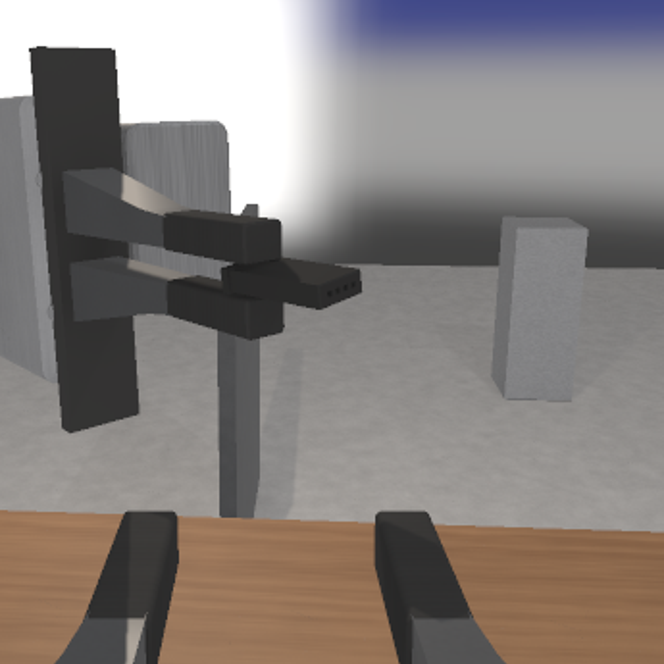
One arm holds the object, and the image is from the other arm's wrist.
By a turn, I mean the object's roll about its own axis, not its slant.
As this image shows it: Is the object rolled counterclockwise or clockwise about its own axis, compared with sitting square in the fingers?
counterclockwise

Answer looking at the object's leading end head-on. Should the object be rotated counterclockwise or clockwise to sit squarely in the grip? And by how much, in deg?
clockwise, 7°
